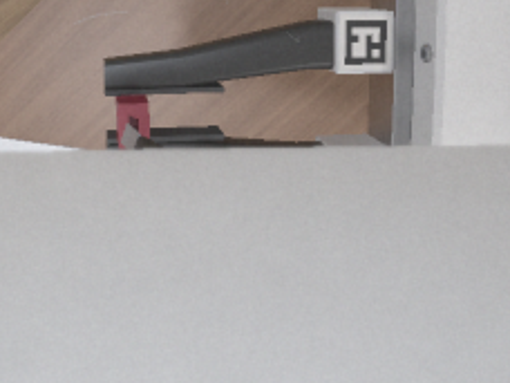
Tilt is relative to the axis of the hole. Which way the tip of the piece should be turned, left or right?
It should be turned to the right.
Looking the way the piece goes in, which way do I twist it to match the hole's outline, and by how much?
Counterclockwise, 20.8°
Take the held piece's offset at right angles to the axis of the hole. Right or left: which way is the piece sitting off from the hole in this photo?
left
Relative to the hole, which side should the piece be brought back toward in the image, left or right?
Right
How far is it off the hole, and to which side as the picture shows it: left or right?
2 mm to the left
